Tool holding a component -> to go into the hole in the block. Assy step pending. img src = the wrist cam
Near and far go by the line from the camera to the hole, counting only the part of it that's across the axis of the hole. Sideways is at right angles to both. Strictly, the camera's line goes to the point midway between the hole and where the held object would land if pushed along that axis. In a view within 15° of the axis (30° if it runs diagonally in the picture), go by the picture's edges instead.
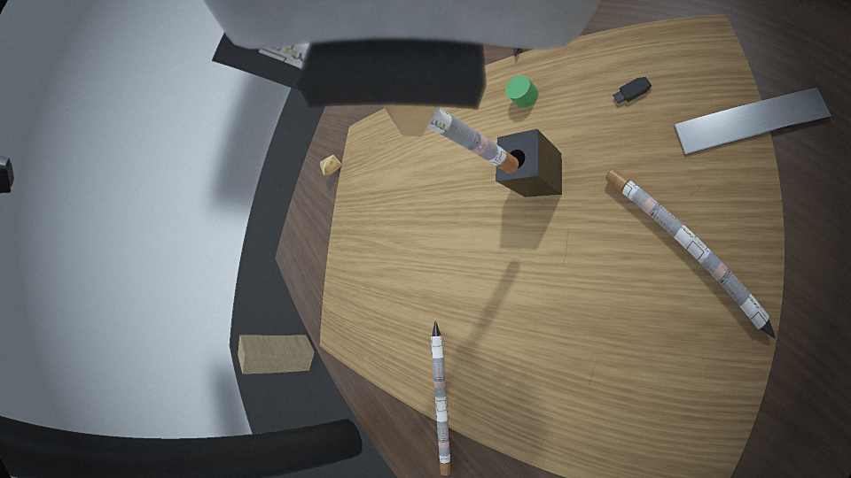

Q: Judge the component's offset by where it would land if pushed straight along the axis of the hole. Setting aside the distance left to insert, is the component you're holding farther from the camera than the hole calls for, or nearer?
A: Nearer
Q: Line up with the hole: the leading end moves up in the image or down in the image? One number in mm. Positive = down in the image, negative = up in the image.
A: -4.6
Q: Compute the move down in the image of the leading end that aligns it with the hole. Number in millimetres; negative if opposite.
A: -4.6
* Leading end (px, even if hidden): [511, 165]
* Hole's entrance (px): [515, 159]
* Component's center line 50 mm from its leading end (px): [454, 129]
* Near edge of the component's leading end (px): [516, 169]
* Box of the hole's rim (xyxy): [506, 149, 525, 169]
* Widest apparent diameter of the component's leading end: 13 px
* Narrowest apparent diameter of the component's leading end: 11 px
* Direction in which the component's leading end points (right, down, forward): [0.70, 0.14, 0.70]
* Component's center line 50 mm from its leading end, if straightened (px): [454, 129]
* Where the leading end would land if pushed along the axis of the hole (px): [523, 173]
